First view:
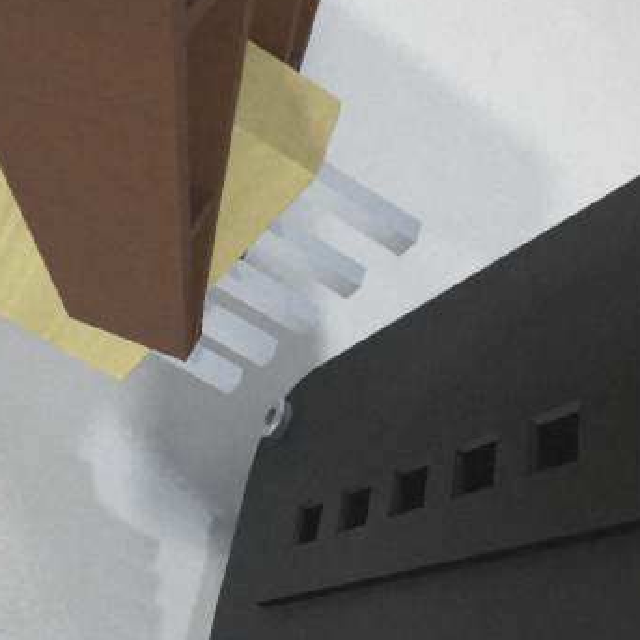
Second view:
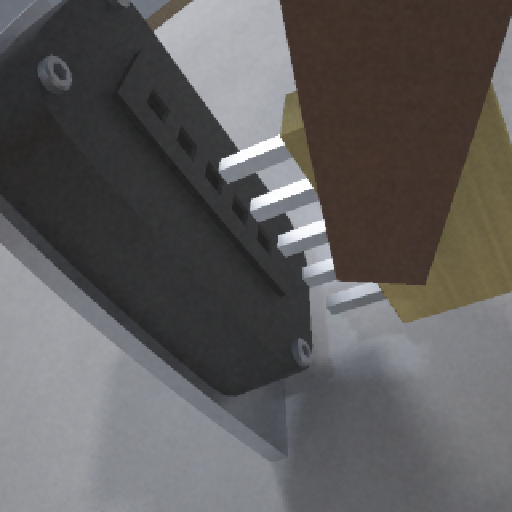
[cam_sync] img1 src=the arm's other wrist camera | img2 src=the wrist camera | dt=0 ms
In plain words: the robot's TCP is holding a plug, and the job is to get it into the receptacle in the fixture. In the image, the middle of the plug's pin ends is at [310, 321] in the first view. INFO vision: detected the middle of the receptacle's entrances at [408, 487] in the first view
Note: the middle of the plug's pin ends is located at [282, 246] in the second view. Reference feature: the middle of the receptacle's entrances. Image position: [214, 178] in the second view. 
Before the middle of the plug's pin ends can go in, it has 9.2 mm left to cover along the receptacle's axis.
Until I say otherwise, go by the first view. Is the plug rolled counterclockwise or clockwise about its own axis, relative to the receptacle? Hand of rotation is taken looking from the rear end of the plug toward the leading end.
counterclockwise
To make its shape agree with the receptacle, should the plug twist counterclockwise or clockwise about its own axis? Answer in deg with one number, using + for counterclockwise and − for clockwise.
-3.0
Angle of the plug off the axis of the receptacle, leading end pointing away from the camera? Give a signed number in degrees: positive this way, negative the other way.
-4.5
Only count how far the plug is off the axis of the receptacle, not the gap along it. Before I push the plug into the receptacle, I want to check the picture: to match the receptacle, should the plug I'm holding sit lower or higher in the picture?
lower
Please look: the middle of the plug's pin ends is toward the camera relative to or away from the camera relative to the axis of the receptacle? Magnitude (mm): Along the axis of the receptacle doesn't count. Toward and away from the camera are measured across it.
away, 14.4 mm
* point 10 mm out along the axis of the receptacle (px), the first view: [313, 441]
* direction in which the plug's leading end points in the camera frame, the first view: [0.85, 0.49, 0.20]
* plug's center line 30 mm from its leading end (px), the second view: [476, 181]
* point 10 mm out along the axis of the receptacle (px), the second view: [265, 151]
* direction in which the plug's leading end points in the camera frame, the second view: [-0.93, 0.29, 0.22]
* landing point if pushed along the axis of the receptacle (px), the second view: [231, 269]
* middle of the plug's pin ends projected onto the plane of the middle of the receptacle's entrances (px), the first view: [384, 360]
